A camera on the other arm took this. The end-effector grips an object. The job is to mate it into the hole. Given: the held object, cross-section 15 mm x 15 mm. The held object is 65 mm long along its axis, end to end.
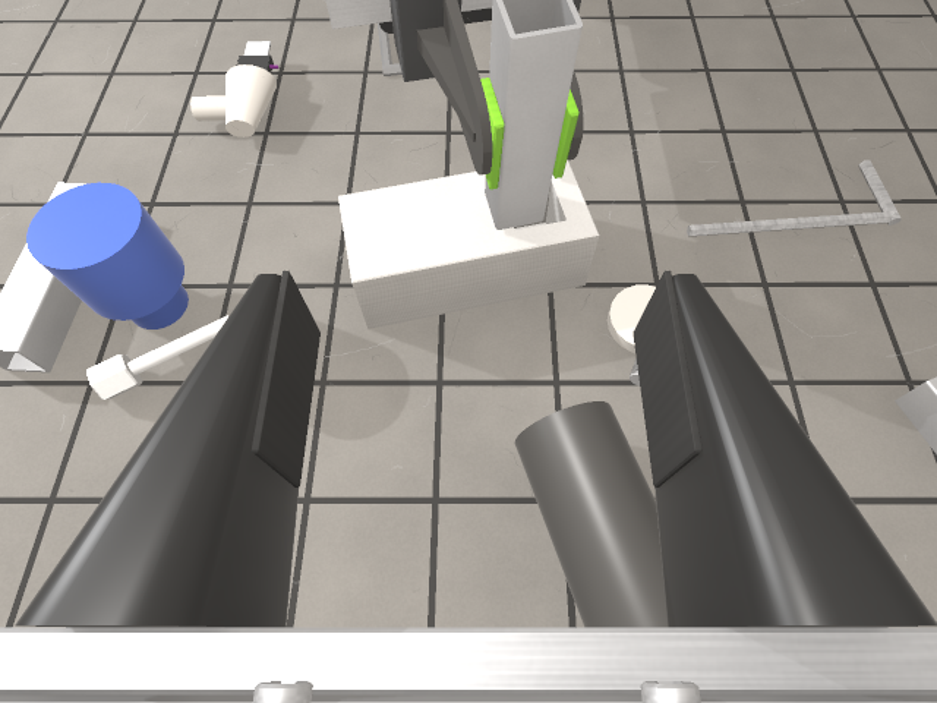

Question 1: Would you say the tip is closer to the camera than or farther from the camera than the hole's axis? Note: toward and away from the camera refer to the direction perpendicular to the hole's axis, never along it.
closer
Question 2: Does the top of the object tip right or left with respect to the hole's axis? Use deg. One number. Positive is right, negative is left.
+2
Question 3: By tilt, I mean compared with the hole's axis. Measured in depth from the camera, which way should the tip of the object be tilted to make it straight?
Toward the camera
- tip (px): (513, 205)
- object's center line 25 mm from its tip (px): (520, 148)
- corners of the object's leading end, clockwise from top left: (484, 190), (530, 181), (544, 220), (496, 230)
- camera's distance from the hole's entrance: 18.6 cm
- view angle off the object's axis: 36°
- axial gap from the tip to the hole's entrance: 2 mm
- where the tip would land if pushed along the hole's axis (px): (513, 210)
